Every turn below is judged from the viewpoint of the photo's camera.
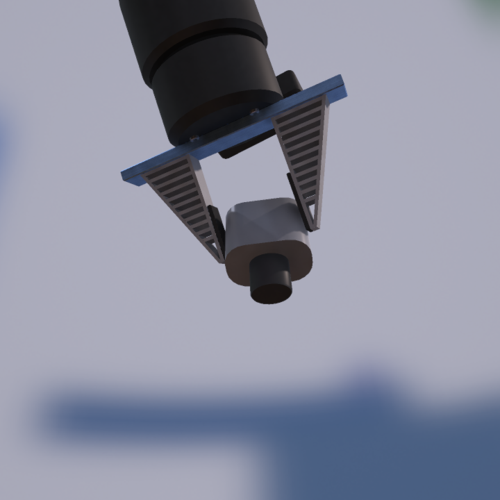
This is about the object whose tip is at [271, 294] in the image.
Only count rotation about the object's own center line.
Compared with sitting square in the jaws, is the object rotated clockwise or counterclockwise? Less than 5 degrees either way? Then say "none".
Clockwise
